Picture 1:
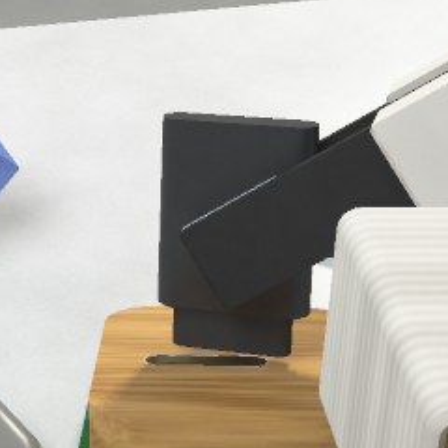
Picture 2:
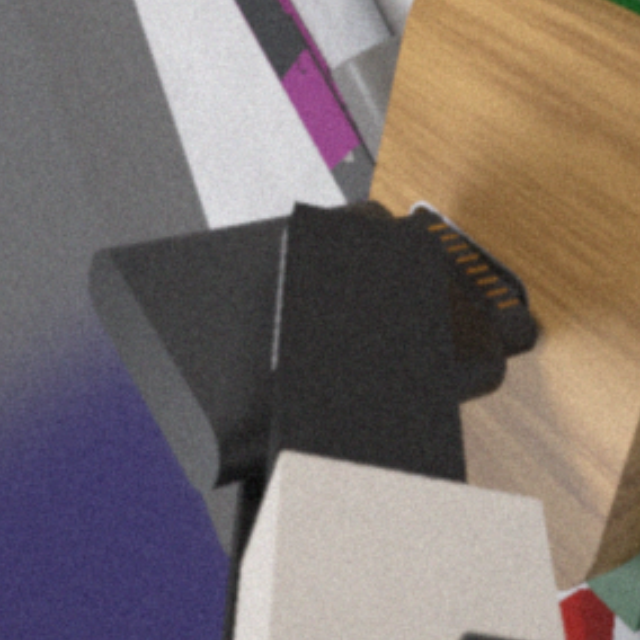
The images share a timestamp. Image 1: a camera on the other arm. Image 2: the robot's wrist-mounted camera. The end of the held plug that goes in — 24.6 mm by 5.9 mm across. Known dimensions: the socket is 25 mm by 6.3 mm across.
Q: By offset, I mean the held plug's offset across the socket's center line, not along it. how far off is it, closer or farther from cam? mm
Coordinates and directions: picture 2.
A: closer, 4.7 mm

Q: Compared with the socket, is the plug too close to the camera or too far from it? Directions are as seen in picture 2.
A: Too close

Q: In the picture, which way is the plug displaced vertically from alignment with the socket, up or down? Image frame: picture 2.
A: Down

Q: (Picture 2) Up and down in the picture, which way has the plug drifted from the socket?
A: Down

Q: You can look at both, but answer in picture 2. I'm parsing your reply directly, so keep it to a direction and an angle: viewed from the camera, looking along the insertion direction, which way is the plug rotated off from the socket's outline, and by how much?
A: clockwise 11°

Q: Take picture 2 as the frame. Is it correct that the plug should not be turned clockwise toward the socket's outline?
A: Yes

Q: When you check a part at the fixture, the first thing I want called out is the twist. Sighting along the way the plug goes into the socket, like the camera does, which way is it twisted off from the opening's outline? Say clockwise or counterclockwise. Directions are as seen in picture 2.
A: clockwise

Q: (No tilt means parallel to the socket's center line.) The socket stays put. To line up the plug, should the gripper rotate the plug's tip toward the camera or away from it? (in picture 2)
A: Rotate the tip 2° toward the camera.

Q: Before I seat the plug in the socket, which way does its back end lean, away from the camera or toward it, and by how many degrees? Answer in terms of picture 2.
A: Toward the camera, by 2 degrees.

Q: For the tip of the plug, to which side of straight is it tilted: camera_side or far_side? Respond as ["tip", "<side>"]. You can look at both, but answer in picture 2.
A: ["tip", "far_side"]
